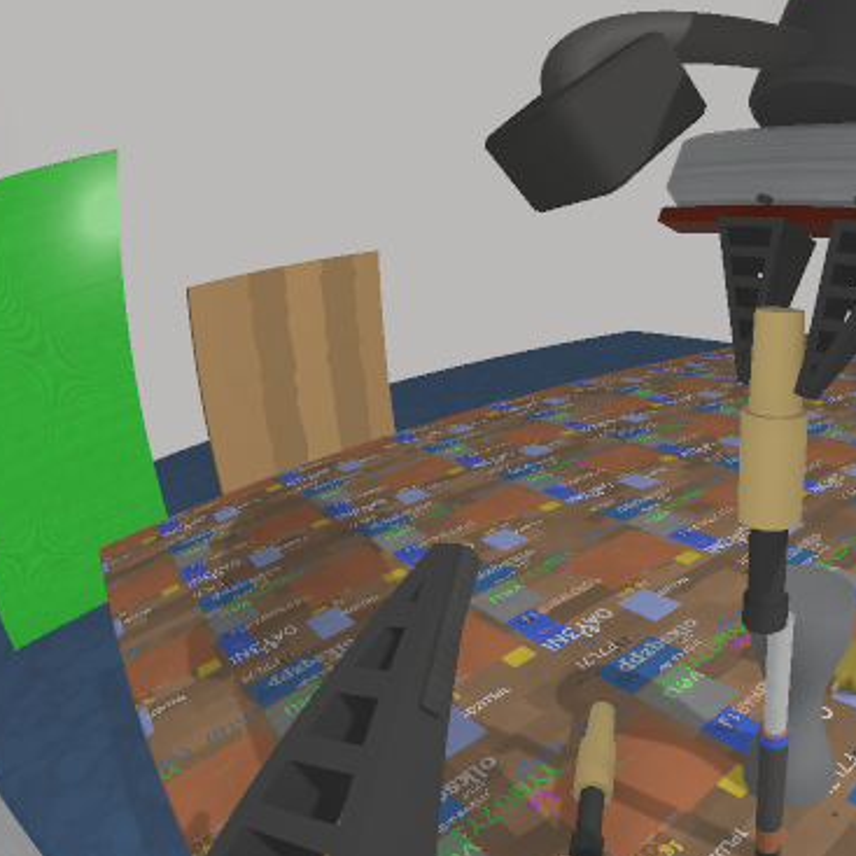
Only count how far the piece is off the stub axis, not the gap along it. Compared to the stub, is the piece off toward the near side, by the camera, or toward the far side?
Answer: Toward the near side, 5 mm.
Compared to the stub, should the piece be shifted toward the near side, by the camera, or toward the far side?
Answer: Toward the far side, 5 mm.
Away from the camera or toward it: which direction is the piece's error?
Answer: Toward the camera.
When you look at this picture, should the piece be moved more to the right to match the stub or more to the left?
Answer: right
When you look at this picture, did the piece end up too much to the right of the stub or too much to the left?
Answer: left
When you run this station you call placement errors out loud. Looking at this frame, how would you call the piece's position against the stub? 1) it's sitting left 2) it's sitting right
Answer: 1
